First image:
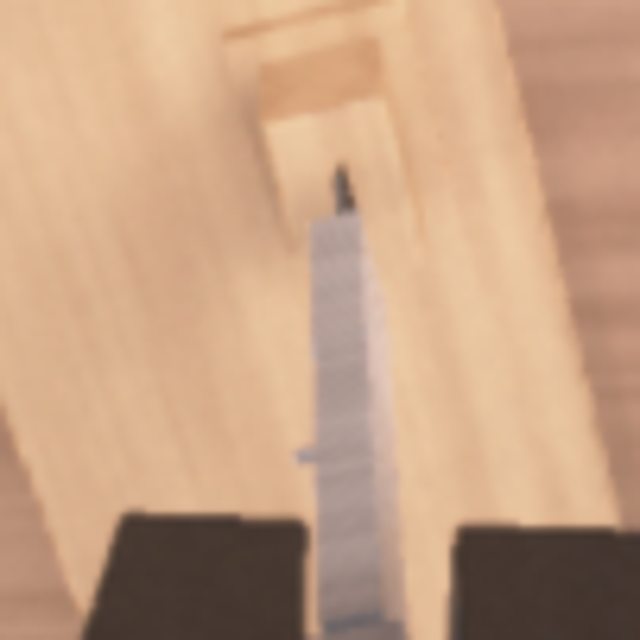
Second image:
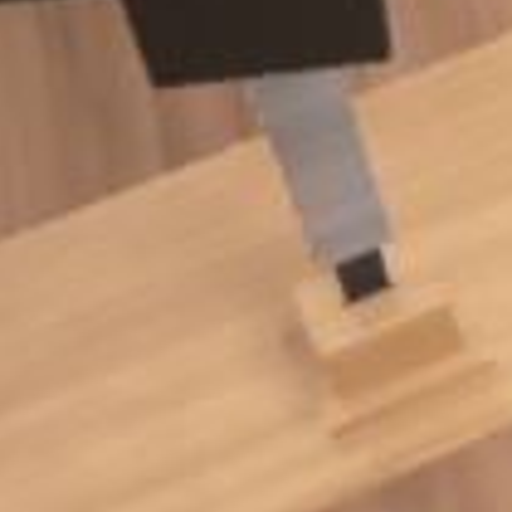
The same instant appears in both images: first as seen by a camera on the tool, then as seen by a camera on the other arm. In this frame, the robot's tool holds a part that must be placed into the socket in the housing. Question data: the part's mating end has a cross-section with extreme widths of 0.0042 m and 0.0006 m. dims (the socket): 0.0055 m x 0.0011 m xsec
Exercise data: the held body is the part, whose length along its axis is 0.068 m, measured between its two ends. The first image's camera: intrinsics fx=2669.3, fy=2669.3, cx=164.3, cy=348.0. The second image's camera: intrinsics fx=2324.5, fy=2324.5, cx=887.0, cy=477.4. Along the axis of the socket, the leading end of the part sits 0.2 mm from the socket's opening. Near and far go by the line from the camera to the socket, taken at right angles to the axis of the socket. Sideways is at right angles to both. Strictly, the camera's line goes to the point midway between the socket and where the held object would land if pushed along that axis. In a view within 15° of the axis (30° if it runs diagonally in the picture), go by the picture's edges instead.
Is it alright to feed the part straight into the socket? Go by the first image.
Yes. It's lined up and straight, so guide it straight in.
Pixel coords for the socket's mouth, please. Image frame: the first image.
[345, 199]
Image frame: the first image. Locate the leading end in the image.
[344, 199]
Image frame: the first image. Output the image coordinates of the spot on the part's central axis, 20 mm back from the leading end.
[352, 371]
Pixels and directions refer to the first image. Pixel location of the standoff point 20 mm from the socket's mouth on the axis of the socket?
[353, 373]
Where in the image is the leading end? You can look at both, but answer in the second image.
[367, 291]
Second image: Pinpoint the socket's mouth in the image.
[367, 292]
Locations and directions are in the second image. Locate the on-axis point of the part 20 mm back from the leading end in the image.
[322, 161]
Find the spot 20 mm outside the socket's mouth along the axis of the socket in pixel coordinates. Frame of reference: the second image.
[320, 163]
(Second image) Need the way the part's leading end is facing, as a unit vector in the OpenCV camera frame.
[-0.02, 0.44, 0.90]
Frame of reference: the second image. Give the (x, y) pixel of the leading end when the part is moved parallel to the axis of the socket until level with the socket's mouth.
[367, 292]
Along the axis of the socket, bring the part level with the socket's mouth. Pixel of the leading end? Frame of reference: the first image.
[344, 198]
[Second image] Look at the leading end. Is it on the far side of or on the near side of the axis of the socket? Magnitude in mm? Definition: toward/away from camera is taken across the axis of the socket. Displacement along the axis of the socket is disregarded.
0 mm
